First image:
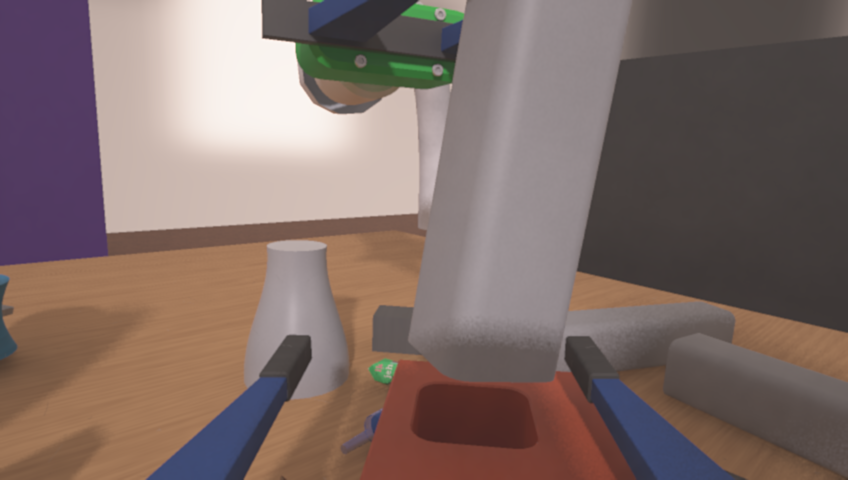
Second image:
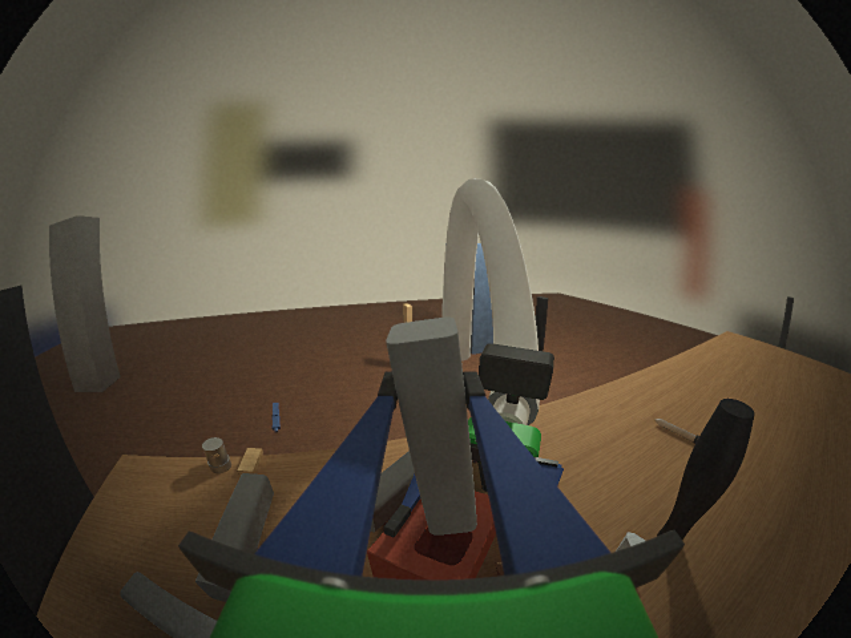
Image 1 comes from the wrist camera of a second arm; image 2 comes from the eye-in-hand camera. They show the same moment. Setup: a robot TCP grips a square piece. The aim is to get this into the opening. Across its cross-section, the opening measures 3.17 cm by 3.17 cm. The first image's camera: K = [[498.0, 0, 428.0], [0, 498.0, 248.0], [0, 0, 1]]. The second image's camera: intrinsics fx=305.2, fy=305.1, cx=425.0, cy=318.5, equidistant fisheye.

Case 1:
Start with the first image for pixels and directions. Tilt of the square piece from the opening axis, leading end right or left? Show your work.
Leading end at [478, 357]
50 mm back along its center line: [516, 154]
If it were straight, that would be at [492, 150]
The difference has a component of 24.8 px right
At about 4.37 px/mm, that's 24.8 / 4.37 = 5.7 mm
Its back end leans asin(5.7 / 50) = 7° that way, so its leading end points left
=> left
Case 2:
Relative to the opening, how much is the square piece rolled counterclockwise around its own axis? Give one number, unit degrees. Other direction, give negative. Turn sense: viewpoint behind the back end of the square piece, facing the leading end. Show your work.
Across its leading end, its midline runs from [423, 356] to [527, 358]
Matched to the opening, that would run from [419, 346] to [537, 368]
So it's rolled about 26° counterclockwise
=> 26
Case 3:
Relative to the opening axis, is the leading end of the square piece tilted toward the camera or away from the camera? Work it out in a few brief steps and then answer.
If it were straight, the square piece would be seen about 67° from end-on
It's seen about 73° from end-on
Its back end leans 73 - 67 = 6° away from the camera, so its leading end points toward the camera
=> toward
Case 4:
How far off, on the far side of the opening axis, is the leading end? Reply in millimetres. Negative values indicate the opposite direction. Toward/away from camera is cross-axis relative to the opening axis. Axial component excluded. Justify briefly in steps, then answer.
The first image: leading end at [478, 357], opening at [474, 410]
The second image: leading end at [452, 515], opening at [444, 541]
Let g be the gap along the axis, d the offset away from the first image's camera, and s the offset to the right in the first image
s ≈ 0.1 mm
In the first image it looks 12.5 mm out along the axis: 0.88 g + 0.48 d = 12.5
In the second image it looks 17.8 mm out along the axis: 0.57 g - 0.75 d + 0.34 s = 17.8
Solving: g = 19.2 mm, d = -9.1 mm
=> -9.1
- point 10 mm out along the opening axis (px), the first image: [476, 376]
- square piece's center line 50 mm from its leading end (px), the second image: [443, 460]
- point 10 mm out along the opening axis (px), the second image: [444, 533]
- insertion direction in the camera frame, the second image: [0.00, 0.97, 0.23]
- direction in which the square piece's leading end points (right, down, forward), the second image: [0.15, 0.96, 0.25]
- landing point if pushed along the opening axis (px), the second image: [450, 532]
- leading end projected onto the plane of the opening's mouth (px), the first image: [473, 429]
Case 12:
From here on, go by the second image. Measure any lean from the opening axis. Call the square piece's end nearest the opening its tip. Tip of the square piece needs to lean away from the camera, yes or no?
No
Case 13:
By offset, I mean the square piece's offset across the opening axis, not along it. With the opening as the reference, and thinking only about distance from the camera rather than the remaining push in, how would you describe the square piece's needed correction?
Closer to the camera
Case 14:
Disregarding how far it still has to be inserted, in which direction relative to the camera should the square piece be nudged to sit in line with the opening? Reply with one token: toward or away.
toward
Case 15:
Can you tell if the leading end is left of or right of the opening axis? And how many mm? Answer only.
right, 3.6 mm
